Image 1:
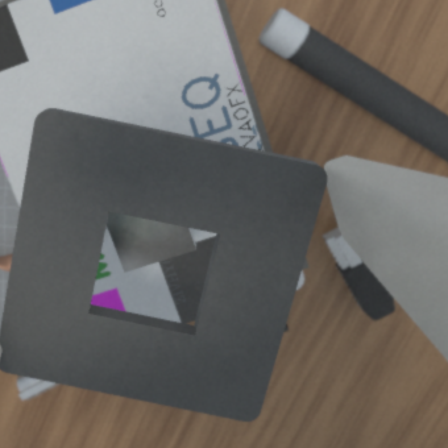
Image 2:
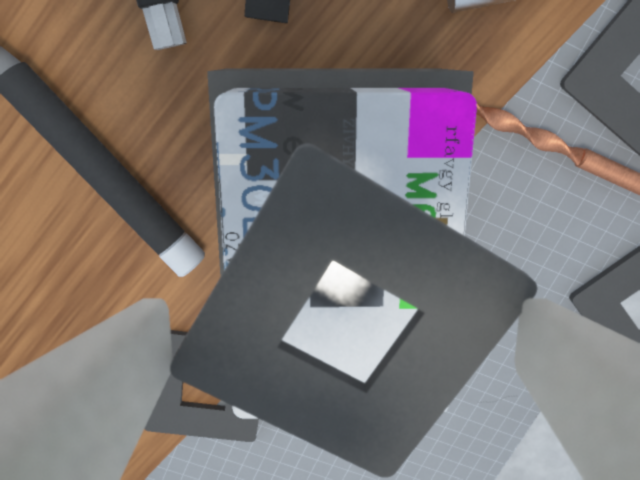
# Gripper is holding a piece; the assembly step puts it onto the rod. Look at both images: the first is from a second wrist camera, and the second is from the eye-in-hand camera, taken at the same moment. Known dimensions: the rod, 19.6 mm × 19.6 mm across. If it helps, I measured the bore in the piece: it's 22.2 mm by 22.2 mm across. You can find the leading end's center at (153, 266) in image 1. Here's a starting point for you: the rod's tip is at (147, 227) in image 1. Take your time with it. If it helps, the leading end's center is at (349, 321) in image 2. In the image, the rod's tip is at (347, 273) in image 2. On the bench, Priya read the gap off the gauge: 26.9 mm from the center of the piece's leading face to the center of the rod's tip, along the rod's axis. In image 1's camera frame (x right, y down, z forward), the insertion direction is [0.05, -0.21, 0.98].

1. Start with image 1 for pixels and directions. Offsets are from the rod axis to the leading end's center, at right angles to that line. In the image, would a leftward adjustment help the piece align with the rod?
Yes

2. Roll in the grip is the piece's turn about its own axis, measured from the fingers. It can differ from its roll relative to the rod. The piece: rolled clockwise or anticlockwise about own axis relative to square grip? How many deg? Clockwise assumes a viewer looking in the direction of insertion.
31° clockwise

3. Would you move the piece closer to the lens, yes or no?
No

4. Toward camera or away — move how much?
0.7 mm away from the camera.

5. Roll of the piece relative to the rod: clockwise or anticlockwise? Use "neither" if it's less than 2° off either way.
clockwise
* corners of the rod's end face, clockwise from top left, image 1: (98, 204), (171, 179), (196, 249), (124, 272)
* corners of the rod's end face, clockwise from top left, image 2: (309, 238), (386, 237), (383, 306), (310, 307)
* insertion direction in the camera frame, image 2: [-0.03, -0.32, 0.95]
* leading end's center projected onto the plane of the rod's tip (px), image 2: (340, 273)
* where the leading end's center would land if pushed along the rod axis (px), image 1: (154, 224)
